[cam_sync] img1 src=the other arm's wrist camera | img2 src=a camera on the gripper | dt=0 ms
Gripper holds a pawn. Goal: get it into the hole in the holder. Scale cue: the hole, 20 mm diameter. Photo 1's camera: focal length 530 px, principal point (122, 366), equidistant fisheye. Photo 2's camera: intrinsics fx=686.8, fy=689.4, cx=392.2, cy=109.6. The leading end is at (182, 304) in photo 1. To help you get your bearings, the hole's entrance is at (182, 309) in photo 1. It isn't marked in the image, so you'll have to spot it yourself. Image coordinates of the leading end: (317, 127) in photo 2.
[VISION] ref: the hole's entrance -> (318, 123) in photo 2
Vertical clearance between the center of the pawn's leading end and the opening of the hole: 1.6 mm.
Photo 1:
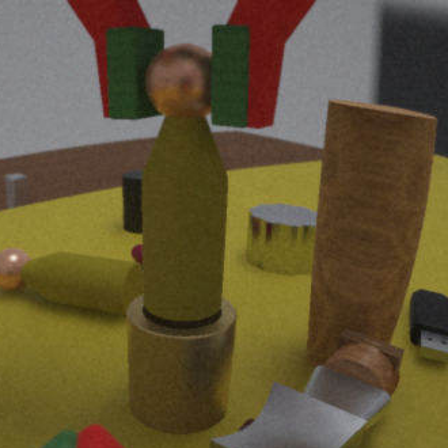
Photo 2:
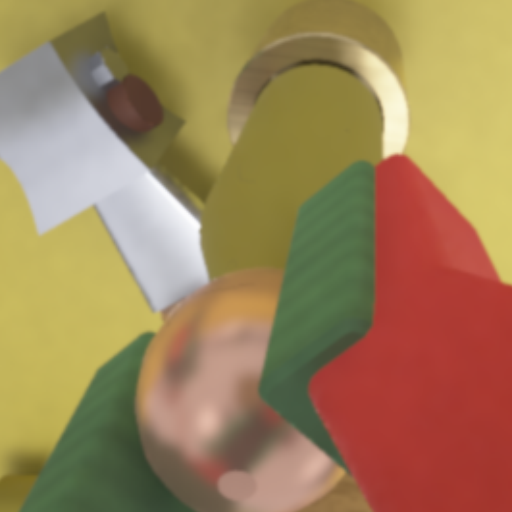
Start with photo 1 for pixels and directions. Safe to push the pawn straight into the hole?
Yes. It's lined up and straight, so guide it straight in.
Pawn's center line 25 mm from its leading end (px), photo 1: (184, 206)
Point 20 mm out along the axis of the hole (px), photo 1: (184, 233)
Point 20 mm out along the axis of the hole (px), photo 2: (305, 181)
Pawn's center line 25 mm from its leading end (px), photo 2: (300, 206)
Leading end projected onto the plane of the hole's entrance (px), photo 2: (318, 123)
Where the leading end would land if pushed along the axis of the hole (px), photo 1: (182, 309)
